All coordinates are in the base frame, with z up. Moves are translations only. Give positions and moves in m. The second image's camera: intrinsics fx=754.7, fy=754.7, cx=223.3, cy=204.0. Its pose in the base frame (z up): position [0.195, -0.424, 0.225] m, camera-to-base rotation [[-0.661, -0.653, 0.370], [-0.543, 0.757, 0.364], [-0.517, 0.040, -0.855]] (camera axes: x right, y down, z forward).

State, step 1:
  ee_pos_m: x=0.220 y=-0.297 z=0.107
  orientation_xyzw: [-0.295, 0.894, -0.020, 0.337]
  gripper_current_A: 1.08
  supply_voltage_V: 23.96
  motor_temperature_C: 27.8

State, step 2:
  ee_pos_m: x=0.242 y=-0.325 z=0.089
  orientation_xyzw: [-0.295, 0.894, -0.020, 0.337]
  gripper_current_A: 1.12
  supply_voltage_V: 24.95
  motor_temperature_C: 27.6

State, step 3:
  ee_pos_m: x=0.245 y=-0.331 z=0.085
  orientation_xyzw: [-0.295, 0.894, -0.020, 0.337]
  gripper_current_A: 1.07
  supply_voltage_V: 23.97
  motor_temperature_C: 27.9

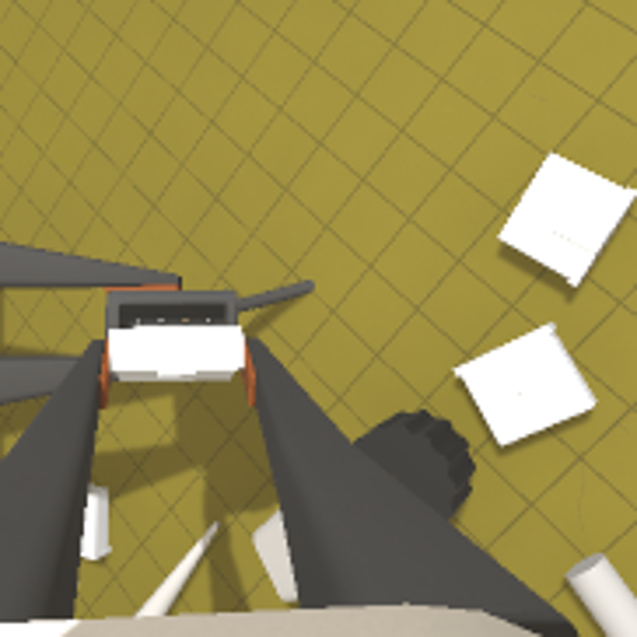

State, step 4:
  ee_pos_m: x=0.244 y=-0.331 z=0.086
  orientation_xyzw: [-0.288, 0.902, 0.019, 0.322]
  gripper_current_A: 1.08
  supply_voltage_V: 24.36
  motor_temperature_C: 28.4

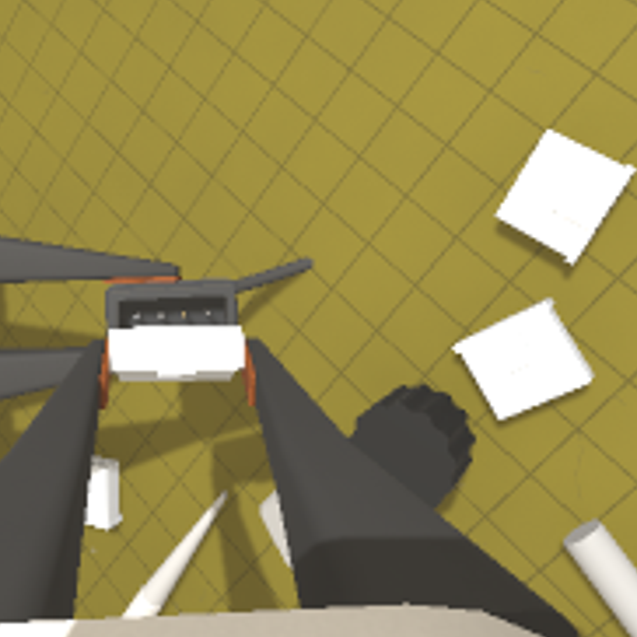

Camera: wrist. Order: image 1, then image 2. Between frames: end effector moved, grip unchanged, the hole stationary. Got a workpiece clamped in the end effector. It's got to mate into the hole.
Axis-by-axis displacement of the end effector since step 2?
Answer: x=0.002 y=-0.006 z=-0.003
